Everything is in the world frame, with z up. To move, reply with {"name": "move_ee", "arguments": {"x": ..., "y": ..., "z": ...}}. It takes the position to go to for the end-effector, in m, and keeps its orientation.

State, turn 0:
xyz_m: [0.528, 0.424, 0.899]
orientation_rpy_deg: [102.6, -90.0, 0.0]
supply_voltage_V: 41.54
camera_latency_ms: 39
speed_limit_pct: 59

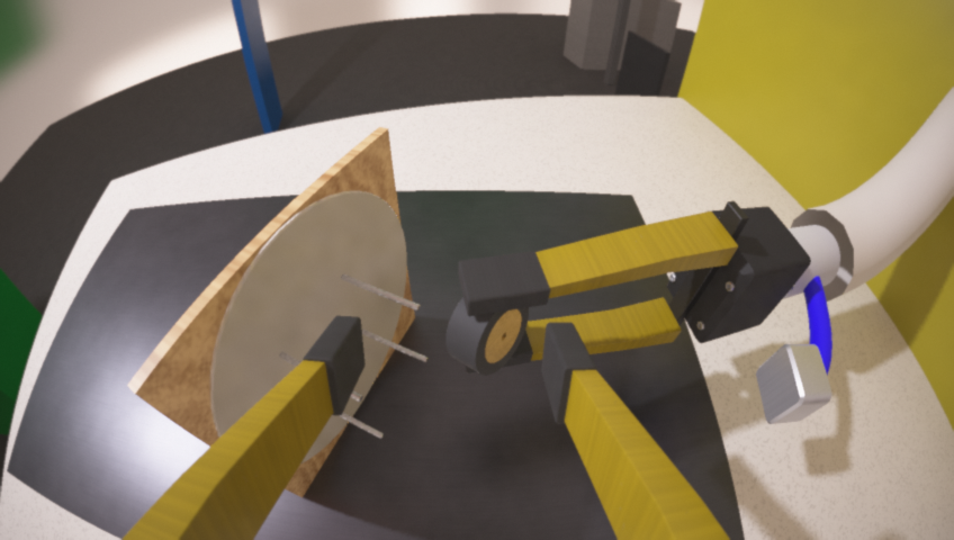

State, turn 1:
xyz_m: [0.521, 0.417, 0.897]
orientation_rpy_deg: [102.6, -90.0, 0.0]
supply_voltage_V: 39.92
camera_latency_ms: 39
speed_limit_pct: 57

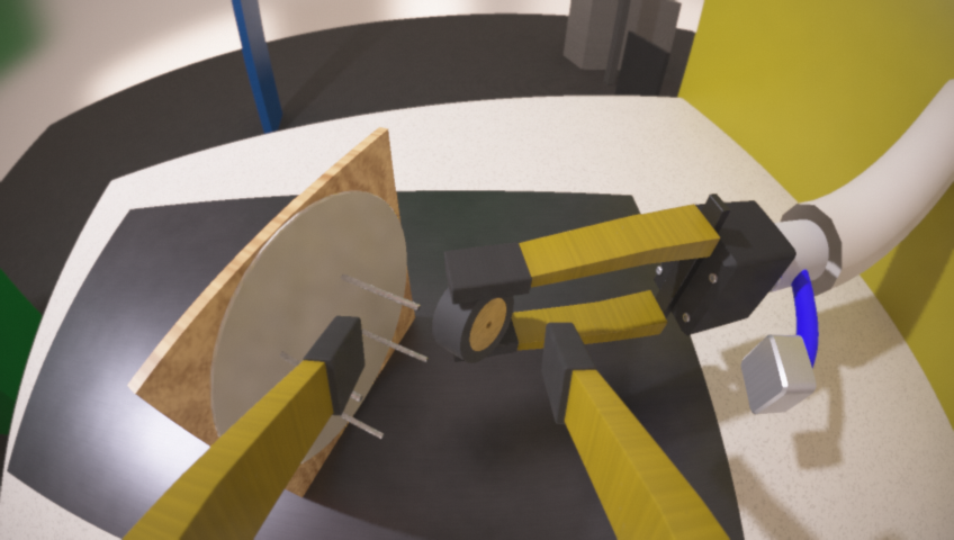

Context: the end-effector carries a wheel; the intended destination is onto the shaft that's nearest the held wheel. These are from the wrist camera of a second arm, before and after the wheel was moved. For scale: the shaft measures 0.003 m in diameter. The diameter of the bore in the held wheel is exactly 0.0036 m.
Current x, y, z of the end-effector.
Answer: [0.521, 0.417, 0.897]
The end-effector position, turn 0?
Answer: [0.528, 0.424, 0.899]
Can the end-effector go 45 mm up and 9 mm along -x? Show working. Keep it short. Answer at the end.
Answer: Now at [0.521, 0.417, 0.897]
Move by [-0.009, 0.000, 0.045]
x: 0.521 - 0.009 = 0.512
y: 0.417 + 0.000 = 0.417
z: 0.897 + 0.045 = 0.942
Final answer: {"name": "move_ee", "arguments": {"x": 0.512, "y": 0.417, "z": 0.942}}
